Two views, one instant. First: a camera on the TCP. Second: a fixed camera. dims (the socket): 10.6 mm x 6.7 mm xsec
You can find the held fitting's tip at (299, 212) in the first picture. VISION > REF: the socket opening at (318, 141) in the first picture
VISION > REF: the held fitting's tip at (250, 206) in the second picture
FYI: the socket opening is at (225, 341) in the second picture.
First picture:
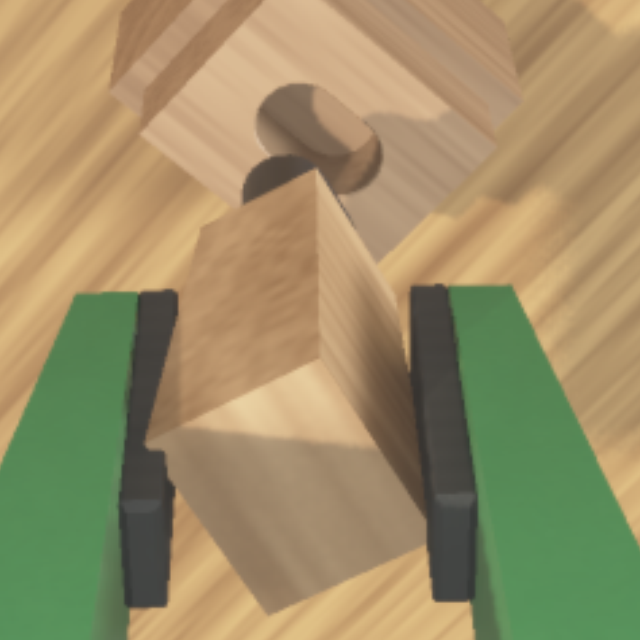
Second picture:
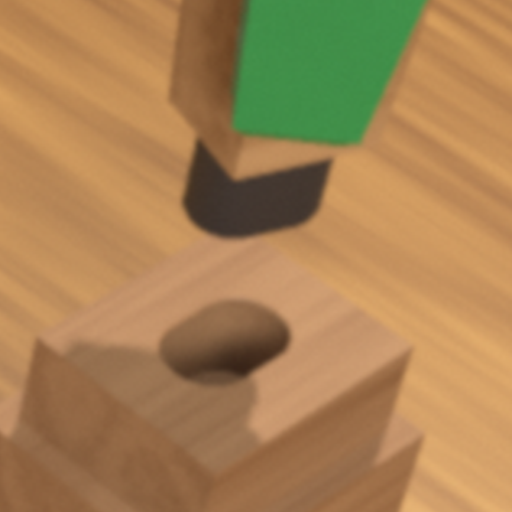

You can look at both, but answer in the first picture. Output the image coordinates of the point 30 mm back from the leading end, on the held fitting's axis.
(294, 436)

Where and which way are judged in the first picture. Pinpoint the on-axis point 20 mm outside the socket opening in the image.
(324, 263)

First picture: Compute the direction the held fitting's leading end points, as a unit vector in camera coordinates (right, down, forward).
[0.01, -0.51, 0.86]

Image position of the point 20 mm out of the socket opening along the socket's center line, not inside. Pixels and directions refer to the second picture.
(283, 125)

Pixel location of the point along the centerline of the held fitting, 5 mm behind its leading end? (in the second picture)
(264, 150)

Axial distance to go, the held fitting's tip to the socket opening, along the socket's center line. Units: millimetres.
11.3 mm

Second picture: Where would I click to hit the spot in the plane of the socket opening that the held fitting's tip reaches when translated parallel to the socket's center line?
(218, 325)

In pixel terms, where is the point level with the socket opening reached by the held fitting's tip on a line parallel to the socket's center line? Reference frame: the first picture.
(297, 146)

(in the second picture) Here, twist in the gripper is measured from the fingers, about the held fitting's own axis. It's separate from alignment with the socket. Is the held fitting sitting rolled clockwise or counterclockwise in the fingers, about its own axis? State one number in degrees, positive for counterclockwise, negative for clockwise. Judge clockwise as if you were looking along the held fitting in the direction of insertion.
29

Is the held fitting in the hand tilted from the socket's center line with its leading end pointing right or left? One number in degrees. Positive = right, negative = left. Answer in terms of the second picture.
0

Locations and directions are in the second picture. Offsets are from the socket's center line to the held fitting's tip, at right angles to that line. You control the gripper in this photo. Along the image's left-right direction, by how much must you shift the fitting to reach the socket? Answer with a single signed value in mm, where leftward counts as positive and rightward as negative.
-0.7 mm

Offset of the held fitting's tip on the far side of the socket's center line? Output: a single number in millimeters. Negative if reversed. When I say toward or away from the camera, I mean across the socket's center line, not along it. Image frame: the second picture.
1.5

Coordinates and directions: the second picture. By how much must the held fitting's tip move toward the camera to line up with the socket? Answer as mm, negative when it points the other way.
1.5

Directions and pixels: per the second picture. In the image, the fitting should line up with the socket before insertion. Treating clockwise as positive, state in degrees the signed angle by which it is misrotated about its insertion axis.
+19°

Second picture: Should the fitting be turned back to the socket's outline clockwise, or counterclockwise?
counterclockwise
